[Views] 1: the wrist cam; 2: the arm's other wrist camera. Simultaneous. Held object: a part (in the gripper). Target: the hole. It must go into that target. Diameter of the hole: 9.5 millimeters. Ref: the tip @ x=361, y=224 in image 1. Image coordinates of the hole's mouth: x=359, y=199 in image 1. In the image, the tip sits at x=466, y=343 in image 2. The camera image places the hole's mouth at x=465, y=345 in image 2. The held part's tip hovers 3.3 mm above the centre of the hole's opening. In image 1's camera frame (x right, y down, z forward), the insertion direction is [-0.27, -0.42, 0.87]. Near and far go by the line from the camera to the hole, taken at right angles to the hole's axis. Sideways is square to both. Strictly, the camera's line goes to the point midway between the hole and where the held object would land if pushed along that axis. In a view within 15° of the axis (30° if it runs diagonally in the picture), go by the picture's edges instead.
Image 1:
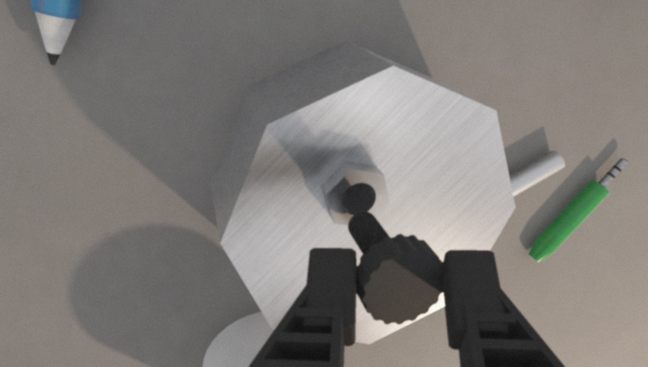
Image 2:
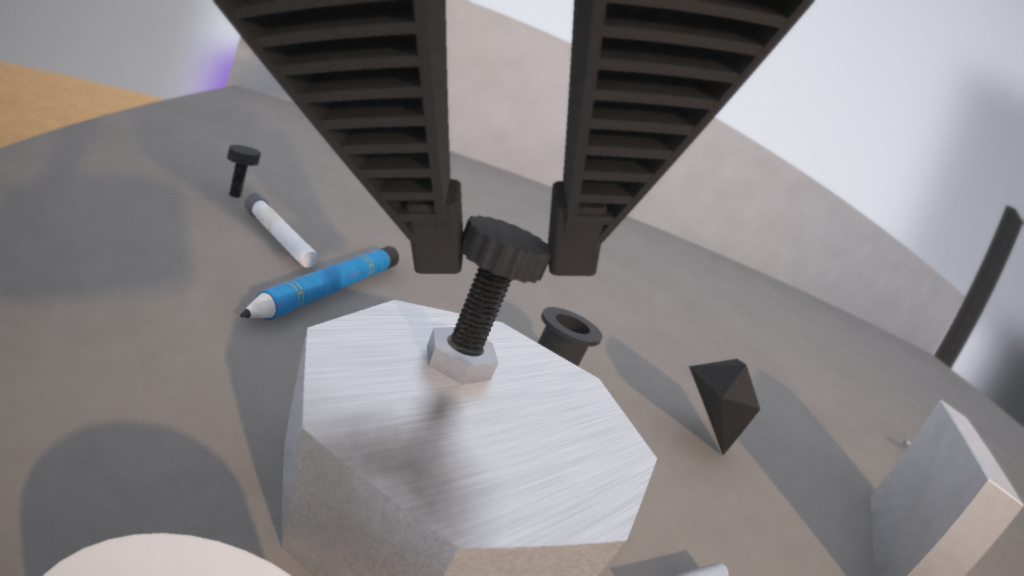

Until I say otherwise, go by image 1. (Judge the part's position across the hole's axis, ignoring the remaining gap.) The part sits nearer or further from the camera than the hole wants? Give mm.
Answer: Further, 4.6 mm.
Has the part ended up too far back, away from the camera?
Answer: Yes
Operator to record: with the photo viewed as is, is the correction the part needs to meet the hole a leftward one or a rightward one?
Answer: Rightward
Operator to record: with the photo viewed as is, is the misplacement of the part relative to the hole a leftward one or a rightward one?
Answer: Leftward
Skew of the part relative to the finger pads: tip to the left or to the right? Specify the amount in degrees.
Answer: 21 deg left
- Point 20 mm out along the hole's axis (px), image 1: x=388, y=239
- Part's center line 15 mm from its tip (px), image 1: x=383, y=255
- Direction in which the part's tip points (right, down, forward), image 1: [-0.27, -0.42, 0.87]
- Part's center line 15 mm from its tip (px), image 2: x=489, y=286
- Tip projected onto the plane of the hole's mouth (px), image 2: x=461, y=355
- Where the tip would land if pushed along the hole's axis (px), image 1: x=357, y=218
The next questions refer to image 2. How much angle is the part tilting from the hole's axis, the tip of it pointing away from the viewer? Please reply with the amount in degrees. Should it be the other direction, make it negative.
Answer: 0
